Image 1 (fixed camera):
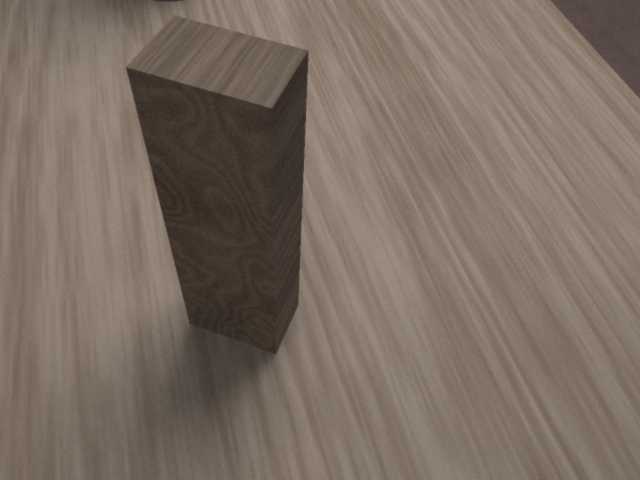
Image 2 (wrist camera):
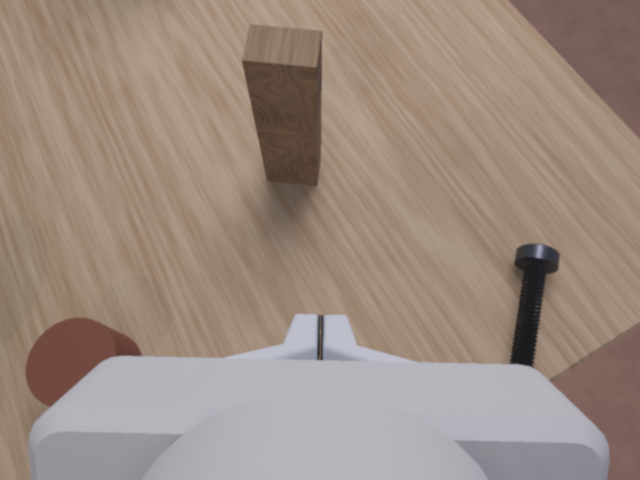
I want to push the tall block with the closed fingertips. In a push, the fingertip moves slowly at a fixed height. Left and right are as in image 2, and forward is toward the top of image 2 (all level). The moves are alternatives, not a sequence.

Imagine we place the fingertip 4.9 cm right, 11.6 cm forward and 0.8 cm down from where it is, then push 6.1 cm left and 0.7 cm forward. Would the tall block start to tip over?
Yes.

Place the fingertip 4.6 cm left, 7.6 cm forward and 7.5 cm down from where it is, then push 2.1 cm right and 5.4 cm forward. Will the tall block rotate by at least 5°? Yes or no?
Yes

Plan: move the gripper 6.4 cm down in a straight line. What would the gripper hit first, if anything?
Nothing
